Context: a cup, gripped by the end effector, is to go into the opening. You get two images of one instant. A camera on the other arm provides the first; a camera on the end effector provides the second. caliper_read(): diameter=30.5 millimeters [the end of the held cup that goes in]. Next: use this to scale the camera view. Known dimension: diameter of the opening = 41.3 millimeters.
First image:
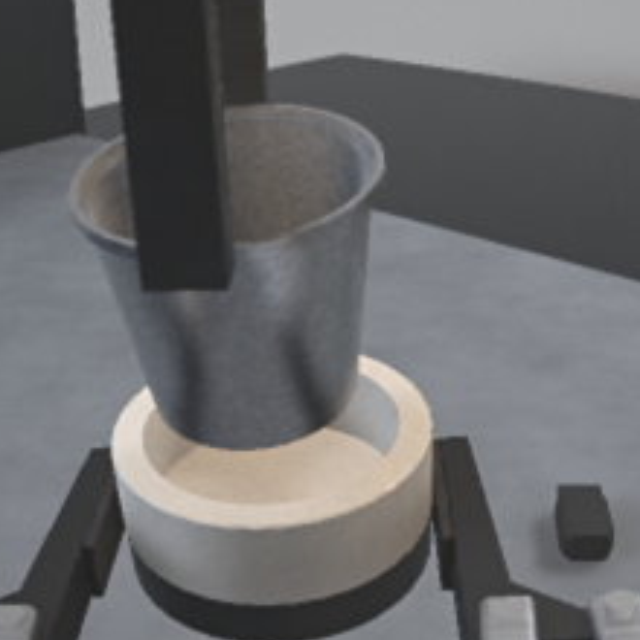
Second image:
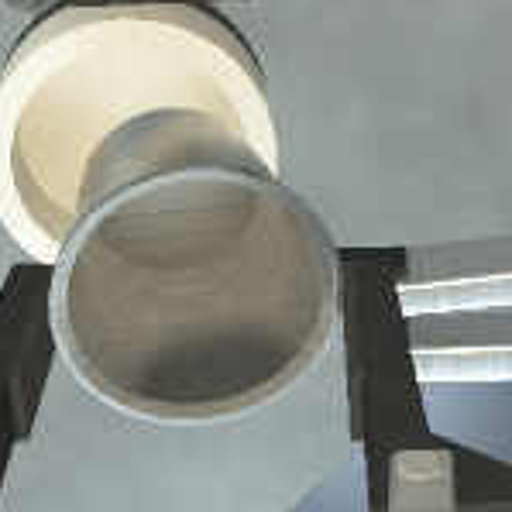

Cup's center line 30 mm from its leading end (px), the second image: (193, 284)
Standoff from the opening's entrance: 12.4 mm
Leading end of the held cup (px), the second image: (172, 193)
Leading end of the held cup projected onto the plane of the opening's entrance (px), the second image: (171, 162)
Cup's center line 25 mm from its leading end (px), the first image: (234, 238)
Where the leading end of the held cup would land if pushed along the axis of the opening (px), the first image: (262, 451)
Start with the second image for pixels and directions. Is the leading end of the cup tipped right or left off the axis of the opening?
Left
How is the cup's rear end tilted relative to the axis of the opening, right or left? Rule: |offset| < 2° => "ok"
Right
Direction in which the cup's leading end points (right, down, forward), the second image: [-0.16, -0.37, 0.91]
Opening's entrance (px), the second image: (129, 161)
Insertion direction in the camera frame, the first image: [0.06, 0.89, 0.45]
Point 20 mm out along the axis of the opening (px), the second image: (126, 212)
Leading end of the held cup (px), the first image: (255, 383)
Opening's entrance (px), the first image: (270, 424)
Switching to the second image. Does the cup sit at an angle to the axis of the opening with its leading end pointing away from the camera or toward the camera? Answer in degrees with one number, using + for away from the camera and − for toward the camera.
-1
